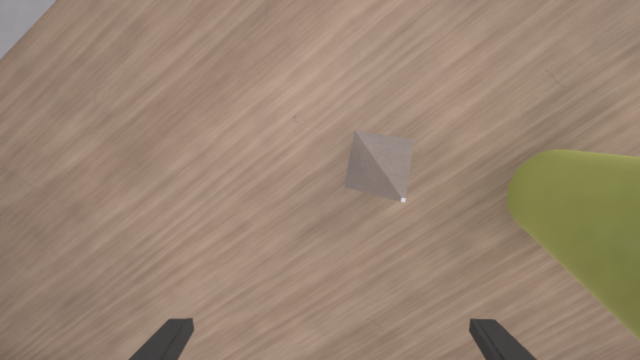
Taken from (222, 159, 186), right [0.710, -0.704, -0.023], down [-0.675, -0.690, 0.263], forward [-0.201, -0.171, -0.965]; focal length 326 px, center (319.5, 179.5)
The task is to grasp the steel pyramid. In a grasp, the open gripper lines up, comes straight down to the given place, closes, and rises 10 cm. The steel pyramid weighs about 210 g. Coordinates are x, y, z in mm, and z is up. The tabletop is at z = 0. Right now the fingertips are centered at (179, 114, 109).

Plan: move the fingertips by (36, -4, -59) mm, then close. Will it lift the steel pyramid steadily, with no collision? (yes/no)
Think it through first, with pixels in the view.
Open fingertips: (306, 187) and (483, 186)
Their height above the table: 50 mm
Way in: clear.
The fingers overlap it by 15 mm from their tips.
Width at the pads: 9 mm
Once gripped, the pads press on it about 15° from head-on.
Weight: about 210 g
Center of mass: (382, 170), 1 mm horizontally from the middle of where it's gripped
The pads can hold that.
Answer: yes
